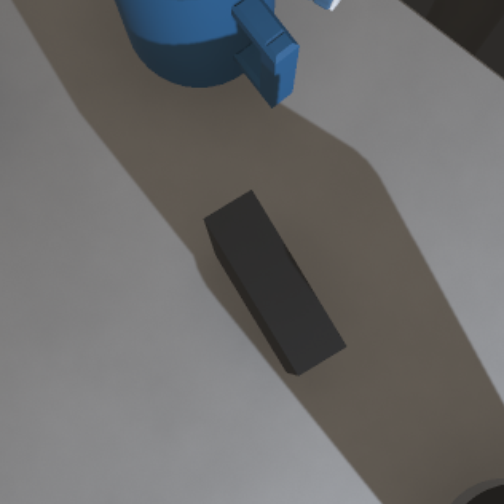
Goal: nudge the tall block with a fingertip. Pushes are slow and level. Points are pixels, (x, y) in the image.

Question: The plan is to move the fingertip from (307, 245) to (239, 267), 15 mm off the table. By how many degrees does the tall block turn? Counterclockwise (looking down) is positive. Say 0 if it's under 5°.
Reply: 30
